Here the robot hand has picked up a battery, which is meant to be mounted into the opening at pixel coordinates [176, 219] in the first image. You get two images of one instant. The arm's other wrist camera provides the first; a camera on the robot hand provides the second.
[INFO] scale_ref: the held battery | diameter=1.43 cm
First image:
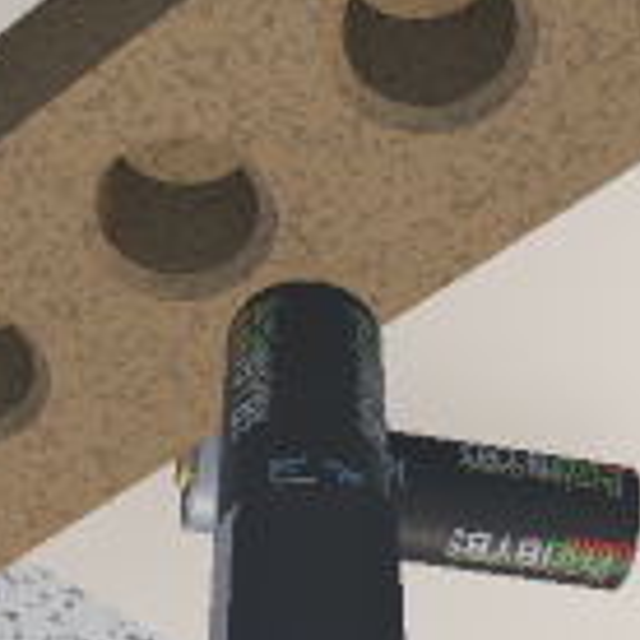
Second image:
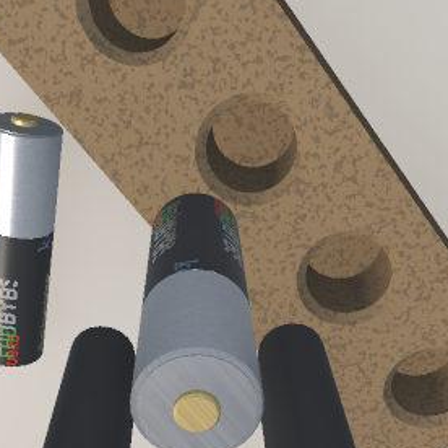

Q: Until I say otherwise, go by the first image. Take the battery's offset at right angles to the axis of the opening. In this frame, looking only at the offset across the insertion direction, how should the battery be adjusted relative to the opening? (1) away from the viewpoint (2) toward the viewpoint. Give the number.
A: 2
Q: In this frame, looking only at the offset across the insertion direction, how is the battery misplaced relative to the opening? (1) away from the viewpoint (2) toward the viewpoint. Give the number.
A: 1
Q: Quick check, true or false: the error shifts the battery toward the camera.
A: False
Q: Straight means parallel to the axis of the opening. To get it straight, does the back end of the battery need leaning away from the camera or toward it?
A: Away from the camera
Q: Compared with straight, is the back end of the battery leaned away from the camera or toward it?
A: Toward the camera
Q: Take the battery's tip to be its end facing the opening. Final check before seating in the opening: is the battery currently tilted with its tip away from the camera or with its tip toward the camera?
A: It is tilted with its tip 6° away from the camera.
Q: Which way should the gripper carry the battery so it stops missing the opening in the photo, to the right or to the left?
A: It should carry it to the left.
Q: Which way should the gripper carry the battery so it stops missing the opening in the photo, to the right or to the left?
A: It should carry it to the left.
